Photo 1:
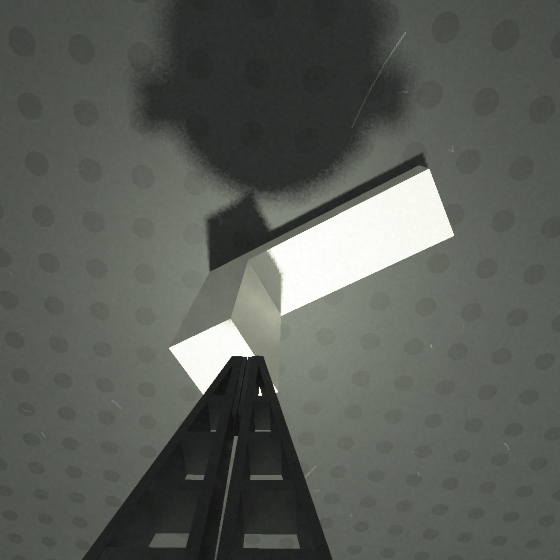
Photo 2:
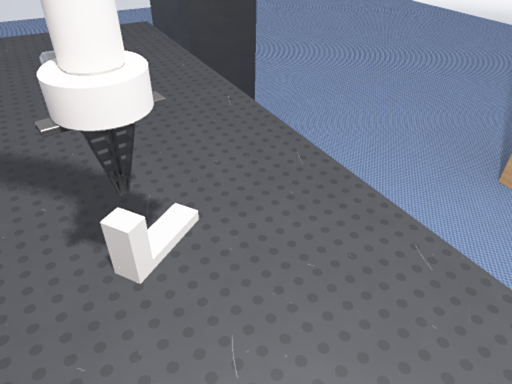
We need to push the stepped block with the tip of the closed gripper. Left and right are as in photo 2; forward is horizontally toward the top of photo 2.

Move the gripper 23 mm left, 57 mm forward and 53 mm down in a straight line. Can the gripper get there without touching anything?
Yes
